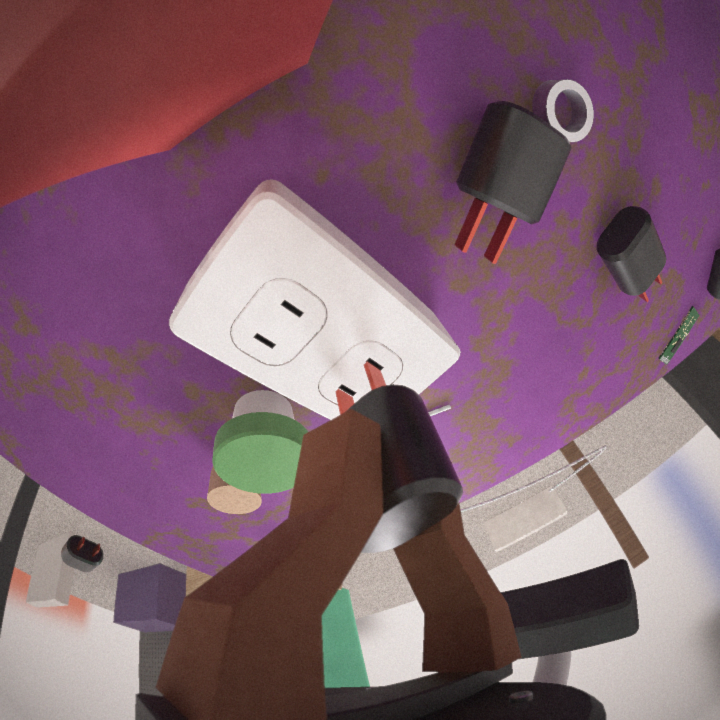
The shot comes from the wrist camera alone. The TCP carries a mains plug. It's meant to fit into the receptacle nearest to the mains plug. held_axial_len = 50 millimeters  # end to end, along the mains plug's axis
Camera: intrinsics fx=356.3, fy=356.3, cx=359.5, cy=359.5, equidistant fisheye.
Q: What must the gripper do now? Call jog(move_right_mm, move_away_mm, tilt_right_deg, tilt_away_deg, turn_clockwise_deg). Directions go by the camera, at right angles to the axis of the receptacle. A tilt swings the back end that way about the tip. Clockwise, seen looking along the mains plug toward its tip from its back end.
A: jog(1.2, 1.7, 1, 1, 0)
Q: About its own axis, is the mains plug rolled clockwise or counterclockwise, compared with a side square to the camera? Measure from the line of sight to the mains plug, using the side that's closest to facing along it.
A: counterclockwise
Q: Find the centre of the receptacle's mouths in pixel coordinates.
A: (360, 377)
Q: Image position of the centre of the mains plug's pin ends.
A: (357, 380)
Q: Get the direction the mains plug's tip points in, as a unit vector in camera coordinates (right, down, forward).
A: [-0.18, -0.58, 0.79]
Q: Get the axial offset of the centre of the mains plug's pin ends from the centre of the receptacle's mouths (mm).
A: 3 mm
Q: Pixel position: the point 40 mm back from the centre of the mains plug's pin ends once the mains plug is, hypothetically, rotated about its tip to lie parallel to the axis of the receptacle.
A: (391, 490)
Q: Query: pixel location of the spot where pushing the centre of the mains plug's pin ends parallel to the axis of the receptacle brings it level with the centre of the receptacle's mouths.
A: (356, 374)
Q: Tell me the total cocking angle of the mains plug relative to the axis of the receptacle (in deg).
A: 1 degree
